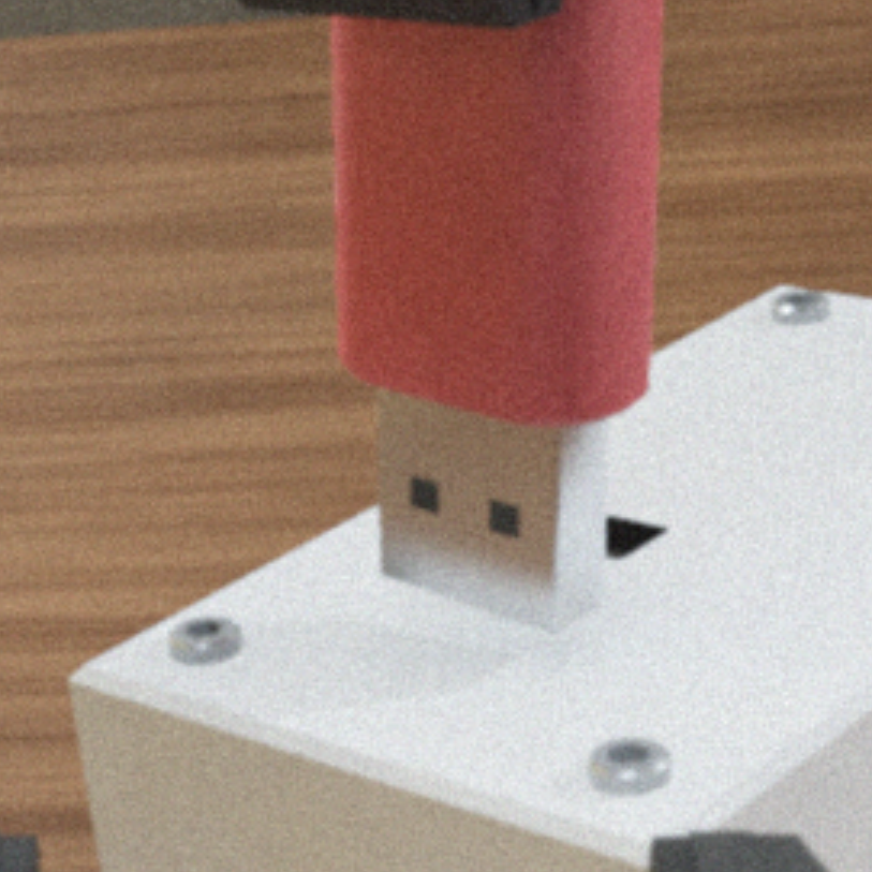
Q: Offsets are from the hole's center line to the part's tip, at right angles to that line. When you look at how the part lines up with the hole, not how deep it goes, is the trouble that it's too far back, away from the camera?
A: No

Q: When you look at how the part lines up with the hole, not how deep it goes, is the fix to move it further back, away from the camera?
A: Yes

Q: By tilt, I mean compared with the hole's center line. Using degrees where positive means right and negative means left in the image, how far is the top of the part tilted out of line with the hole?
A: 5°

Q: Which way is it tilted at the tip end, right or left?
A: left

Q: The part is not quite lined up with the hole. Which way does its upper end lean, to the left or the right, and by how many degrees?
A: To the right, 5°

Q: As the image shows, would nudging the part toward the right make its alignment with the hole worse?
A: No

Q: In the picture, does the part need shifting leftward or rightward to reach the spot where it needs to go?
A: It needs shifting rightward.

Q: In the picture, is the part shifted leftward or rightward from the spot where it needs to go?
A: It's shifted leftward.
